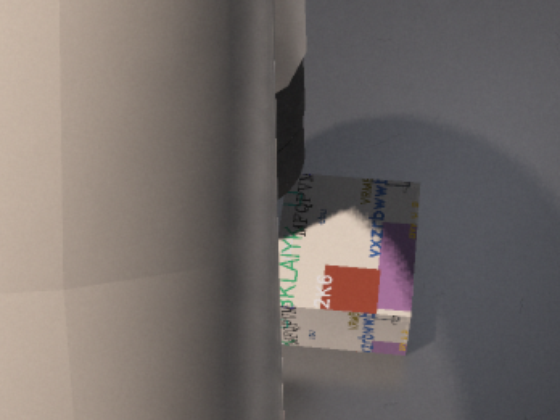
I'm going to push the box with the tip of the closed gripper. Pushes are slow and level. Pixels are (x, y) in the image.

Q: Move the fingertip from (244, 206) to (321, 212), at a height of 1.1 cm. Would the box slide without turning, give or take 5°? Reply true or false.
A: false
